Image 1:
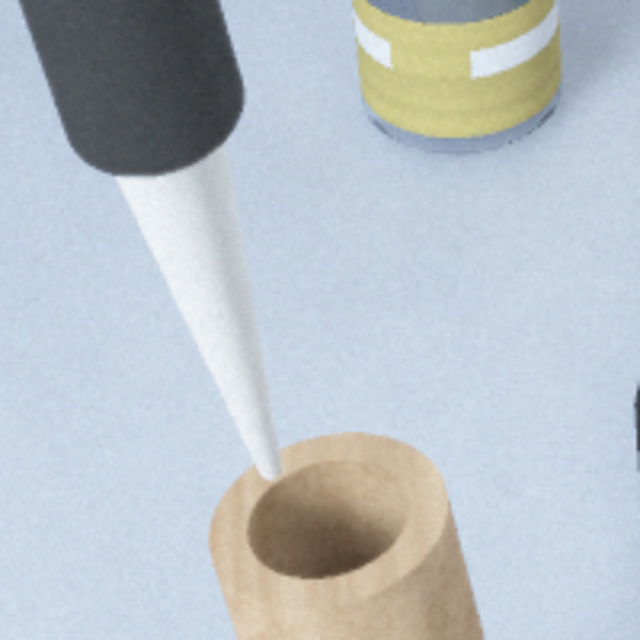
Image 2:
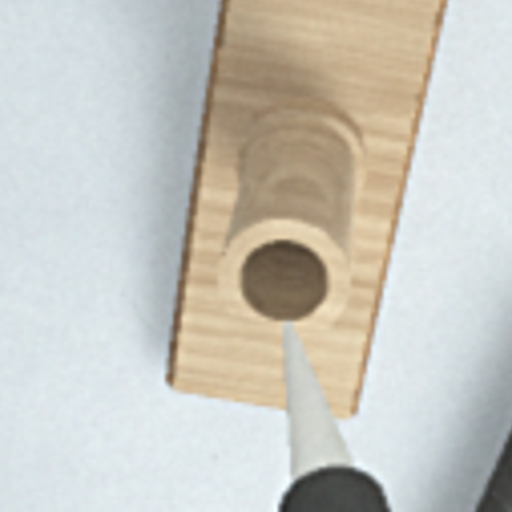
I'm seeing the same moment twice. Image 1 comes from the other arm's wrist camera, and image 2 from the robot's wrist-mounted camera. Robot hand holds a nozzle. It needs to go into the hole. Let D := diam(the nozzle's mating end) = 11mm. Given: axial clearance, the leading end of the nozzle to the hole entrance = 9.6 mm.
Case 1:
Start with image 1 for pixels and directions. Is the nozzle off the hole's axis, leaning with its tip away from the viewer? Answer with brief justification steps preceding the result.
If it were straight, the nozzle would be seen about 48° from end-on
It's seen about 38° from end-on
Its back end leans 48 - 38 = 10° toward the viewer, so its tip points away from the viewer
Final answer: yes
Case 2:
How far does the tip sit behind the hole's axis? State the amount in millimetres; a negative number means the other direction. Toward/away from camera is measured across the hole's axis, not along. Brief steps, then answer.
Image 1: tip at (271, 470), hole at (327, 518)
Image 2: tip at (288, 326), hole at (284, 281)
Let g be the gap along the axis, d the offset away from image 1's camera, and s the offset to the right in image 1
s ≈ -4.0 mm
In image 1 it looks 6.1 mm out along the axis: 0.73 g + 0.69 d + 0.01 s = 6.1
In image 2 it looks 1.9 mm across the axis (right is positive): -0.99 d - 0.14 s = 1.9
Solving: g = 9.7 mm, d = -1.4 mm
Final answer: -1.4
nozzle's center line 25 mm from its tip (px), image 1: (220, 312)
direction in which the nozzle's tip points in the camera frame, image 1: [0.15, 0.66, 0.74]
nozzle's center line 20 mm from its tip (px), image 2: (302, 386)
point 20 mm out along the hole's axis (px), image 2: (276, 335)
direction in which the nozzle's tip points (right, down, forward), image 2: [-0.24, -0.45, 0.86]
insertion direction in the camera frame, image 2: [-0.07, -0.44, 0.89]
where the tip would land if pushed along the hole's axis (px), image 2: (291, 301)
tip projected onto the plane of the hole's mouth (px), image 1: (291, 539)
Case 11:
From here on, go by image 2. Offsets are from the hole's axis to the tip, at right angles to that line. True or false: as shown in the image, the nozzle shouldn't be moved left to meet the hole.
False
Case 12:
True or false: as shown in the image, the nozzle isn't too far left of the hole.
True
